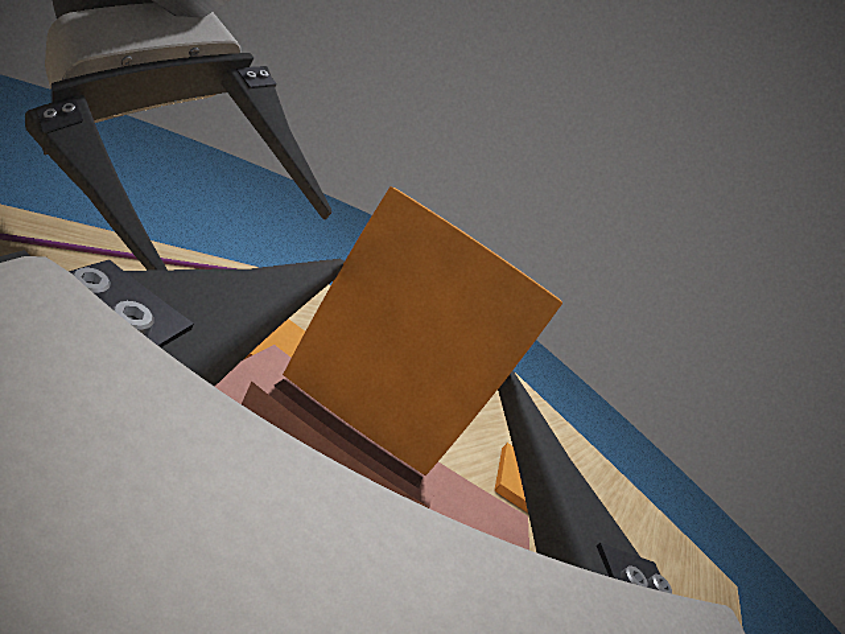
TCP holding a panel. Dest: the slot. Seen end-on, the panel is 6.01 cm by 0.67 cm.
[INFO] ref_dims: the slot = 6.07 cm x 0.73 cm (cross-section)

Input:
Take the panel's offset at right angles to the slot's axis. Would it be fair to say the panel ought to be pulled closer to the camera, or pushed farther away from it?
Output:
pulled
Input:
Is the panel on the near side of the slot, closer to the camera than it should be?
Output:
No
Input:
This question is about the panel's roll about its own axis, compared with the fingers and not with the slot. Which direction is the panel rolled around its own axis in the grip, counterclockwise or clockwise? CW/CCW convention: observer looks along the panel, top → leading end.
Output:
Clockwise
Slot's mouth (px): (347, 433)
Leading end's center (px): (355, 422)
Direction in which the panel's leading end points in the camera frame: [-0.54, 0.80, 0.27]
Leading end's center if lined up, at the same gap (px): (352, 426)
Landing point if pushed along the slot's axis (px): (350, 429)
